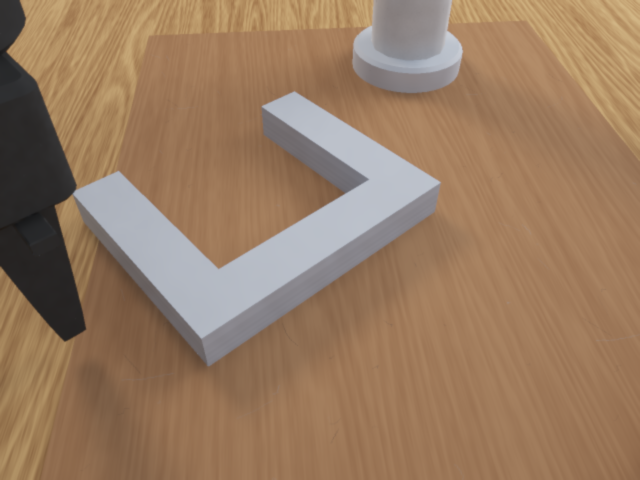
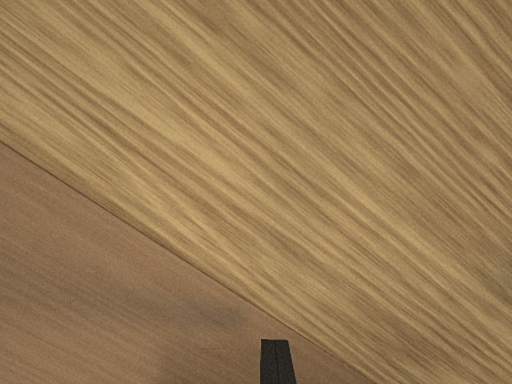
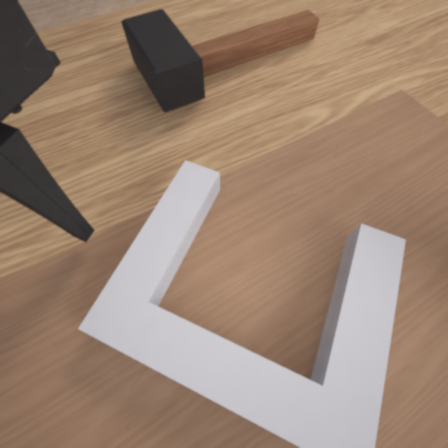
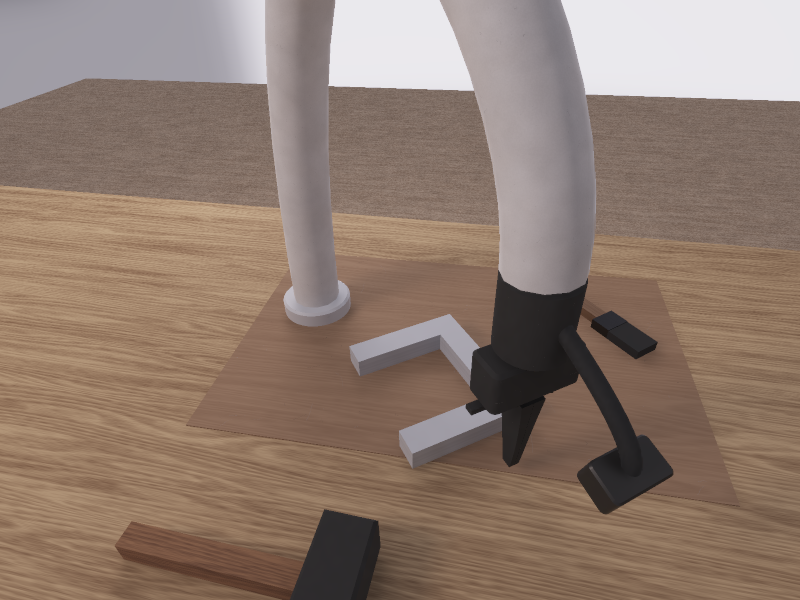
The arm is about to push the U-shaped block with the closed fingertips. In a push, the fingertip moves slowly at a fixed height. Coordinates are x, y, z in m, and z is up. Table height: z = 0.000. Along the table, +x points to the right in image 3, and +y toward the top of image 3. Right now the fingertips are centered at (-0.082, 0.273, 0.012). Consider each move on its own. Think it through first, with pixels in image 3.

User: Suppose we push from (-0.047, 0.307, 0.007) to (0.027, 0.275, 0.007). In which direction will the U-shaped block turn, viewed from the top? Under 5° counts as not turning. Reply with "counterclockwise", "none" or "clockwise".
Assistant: Center of mass: (243, 306)
Path: (142, 198) to (233, 235)
Looking along the push, its line passes 0.046 m left of the center of mass.
Pushing on the left turns it clockwise.
Answer: clockwise

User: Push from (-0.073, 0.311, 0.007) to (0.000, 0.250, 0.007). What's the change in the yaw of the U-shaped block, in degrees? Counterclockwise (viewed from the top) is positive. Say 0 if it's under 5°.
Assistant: Center of mass: (243, 306)
Path: (111, 193) to (196, 266)
Looking along the push, its line passes 0.001 m left of the center of mass.
That leaves almost no lever to turn it.
Answer: 0

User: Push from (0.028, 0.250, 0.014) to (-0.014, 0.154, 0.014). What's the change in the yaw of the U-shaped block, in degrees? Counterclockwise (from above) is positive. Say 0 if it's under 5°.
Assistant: Center of mass: (243, 306)
Path: (236, 263) to (159, 439)
Looking along the push, its line passes 0.015 m right of the center of mass.
Pushing on the right turns it counterclockwise.
Answer: 10

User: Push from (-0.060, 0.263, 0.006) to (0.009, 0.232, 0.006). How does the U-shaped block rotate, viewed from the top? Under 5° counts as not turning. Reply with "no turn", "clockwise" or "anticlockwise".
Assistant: Center of mass: (243, 306)
Path: (116, 250) to (208, 292)
The line of the push goes through the center of mass.
That leaves almost no lever to turn it.
Answer: no turn

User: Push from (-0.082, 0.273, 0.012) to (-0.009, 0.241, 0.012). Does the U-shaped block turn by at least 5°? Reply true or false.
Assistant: Center of mass: (243, 306)
Path: (85, 234) to (181, 277)
The line of the push goes through the center of mass.
That leaves almost no lever to turn it.
Answer: false

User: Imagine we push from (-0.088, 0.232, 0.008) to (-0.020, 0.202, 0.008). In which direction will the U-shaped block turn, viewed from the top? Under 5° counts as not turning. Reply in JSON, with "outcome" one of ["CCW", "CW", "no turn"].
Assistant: Center of mass: (243, 306)
Path: (65, 291) to (161, 340)
Looking along the push, its line passes 0.039 m right of the center of mass.
Pushing on the right turns it counterclockwise.
Answer: {"outcome": "CCW"}
